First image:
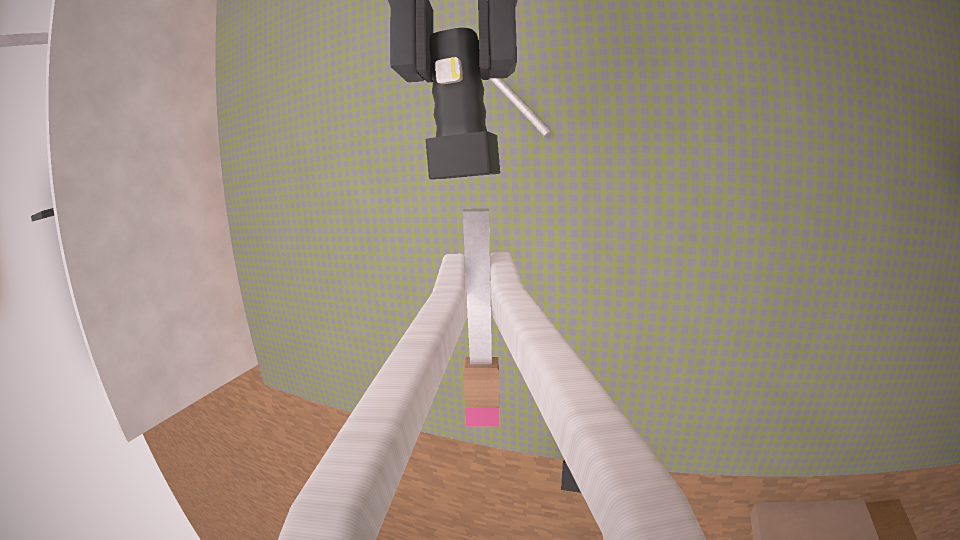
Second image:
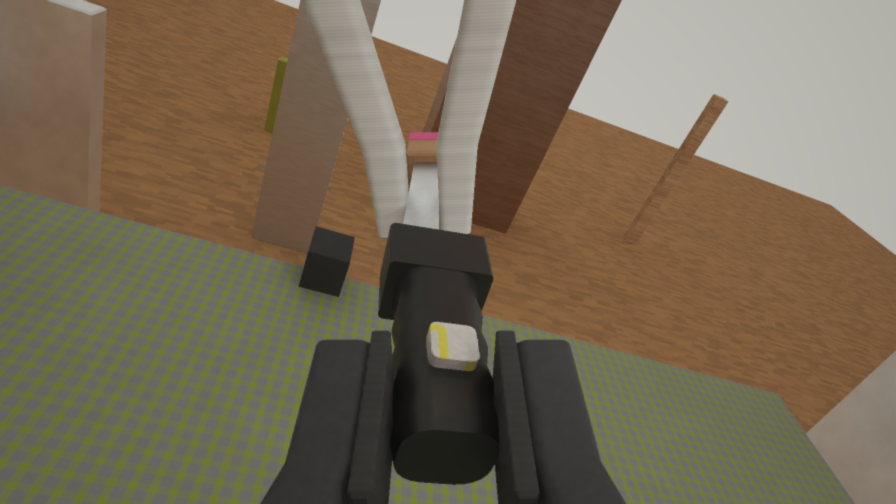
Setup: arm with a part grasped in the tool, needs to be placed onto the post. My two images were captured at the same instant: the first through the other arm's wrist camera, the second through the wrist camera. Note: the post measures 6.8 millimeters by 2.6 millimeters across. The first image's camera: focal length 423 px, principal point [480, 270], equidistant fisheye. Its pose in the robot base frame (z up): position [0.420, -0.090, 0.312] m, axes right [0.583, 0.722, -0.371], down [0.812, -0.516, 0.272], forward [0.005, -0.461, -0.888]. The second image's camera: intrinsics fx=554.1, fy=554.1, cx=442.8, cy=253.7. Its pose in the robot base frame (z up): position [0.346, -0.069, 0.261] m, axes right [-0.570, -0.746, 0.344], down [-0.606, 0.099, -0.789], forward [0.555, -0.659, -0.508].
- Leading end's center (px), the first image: [465, 176]
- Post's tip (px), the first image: [475, 210]
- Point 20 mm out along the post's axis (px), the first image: [473, 134]
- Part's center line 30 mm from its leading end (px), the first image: [455, 63]
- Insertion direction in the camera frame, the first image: [0.03, 0.91, 0.42]
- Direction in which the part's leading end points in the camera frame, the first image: [0.08, 0.98, 0.20]
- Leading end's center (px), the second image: [431, 256]
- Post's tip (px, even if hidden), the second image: [420, 239]
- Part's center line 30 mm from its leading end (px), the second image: [442, 401]
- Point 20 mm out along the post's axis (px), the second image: [415, 290]
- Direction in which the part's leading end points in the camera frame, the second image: [-0.06, -0.61, 0.79]
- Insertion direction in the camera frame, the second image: [0.00, -0.41, 0.91]
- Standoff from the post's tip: 9.3 mm
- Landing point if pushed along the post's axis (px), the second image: [432, 235]
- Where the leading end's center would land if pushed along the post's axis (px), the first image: [466, 210]
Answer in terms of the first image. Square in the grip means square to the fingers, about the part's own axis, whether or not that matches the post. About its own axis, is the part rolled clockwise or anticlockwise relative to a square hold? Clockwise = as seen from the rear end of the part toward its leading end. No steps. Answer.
Clockwise
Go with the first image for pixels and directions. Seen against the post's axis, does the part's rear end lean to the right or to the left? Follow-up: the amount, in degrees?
Left, 2.8°
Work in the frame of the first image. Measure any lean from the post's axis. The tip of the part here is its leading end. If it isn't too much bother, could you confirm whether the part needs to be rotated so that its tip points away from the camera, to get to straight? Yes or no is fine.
Yes
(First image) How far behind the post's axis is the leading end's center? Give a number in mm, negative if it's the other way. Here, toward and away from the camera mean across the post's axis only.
-0.6
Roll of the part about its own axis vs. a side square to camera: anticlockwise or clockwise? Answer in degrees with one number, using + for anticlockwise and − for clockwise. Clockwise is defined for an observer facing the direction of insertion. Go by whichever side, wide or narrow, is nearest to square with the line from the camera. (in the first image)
-17.0
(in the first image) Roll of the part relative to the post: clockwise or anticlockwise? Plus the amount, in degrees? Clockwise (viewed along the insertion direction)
Clockwise, 12.9°
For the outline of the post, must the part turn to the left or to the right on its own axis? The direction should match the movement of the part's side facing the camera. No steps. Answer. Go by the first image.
Right
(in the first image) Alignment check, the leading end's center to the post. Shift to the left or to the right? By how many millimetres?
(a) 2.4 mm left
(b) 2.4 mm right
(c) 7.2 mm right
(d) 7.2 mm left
b
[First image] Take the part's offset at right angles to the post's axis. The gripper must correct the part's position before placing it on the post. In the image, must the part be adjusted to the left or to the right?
To the right
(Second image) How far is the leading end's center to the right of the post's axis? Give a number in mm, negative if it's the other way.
2.3
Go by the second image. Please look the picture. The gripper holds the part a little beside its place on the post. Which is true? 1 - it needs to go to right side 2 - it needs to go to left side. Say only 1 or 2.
2
